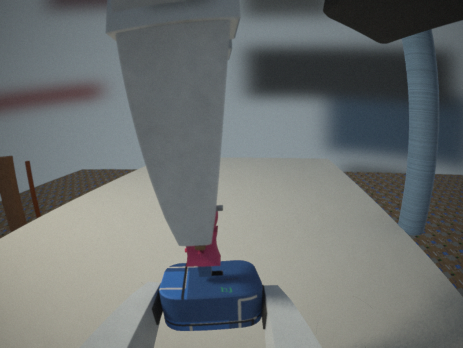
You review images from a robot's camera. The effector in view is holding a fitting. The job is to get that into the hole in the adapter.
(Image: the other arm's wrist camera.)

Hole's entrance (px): [216, 273]
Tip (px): [205, 274]
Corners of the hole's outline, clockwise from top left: [209, 271], [222, 270], [223, 275], [209, 275]
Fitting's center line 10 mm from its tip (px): [202, 252]
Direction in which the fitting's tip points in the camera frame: [0.06, 0.97, 0.23]
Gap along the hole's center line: 2.7 mm
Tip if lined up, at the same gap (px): [215, 267]
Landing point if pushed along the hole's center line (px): [206, 280]
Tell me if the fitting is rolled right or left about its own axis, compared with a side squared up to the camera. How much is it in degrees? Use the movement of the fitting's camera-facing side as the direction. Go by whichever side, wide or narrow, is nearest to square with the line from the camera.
Unclear from this view: probably between 19° left and 19° right. A closer look or another angle would help.
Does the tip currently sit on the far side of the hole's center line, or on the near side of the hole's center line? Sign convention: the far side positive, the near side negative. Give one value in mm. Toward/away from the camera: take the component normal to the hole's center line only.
-5.5
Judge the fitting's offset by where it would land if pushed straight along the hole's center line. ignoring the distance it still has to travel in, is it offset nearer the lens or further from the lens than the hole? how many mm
nearer the lens, 5.5 mm
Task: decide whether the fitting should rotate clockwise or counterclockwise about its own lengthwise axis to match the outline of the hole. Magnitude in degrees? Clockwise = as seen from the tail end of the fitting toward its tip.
Hard to tell from this view: probably between 19° clockwise and 19° counterclockwise. A closer look or another angle would help.
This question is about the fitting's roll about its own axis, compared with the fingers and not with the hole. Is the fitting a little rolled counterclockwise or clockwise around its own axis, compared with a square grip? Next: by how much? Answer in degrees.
Can't tell exactly from this view: probably between 16° clockwise and 22° counterclockwise. I'd look again from closer, or from another side.
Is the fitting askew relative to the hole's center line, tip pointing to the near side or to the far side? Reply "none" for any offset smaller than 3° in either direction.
Far side
